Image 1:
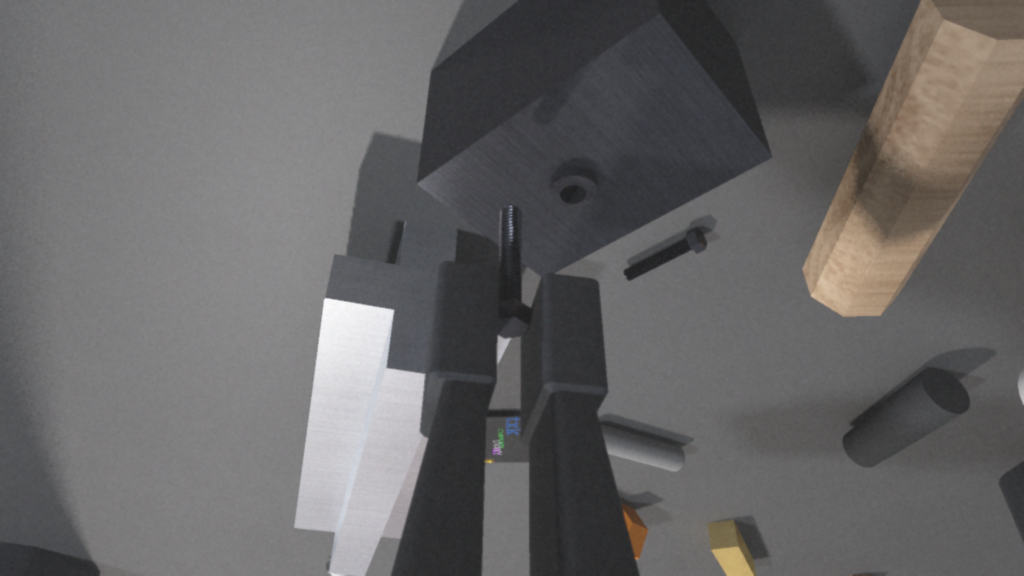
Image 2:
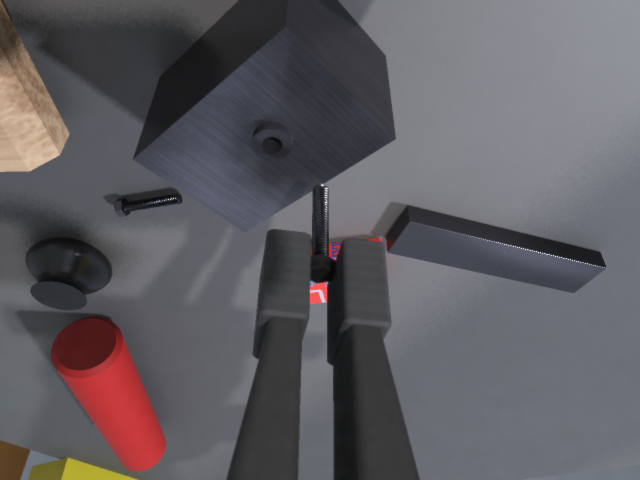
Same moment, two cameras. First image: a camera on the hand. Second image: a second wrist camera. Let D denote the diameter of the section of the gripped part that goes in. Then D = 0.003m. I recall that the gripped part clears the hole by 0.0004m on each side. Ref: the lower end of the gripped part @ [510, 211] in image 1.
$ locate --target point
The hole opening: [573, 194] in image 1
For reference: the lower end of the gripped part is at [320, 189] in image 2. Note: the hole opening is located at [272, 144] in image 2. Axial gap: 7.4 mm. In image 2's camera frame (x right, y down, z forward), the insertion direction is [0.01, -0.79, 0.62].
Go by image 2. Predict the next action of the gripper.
Move the gripped part 9.2 mm left and 3.4 mm to the near side. Then slide it straight in.

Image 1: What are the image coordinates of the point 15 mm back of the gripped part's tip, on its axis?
[509, 300]

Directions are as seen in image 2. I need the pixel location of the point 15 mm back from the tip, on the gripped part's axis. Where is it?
[320, 255]

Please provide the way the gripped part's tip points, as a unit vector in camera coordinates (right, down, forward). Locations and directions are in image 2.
[0.01, -0.79, 0.61]

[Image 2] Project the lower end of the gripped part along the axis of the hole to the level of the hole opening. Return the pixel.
[321, 161]

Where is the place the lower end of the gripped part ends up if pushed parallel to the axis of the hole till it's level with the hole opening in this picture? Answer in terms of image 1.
[511, 173]

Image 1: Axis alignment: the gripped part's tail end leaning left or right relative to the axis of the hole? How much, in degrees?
0°

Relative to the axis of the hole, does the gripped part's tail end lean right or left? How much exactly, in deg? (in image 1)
0°
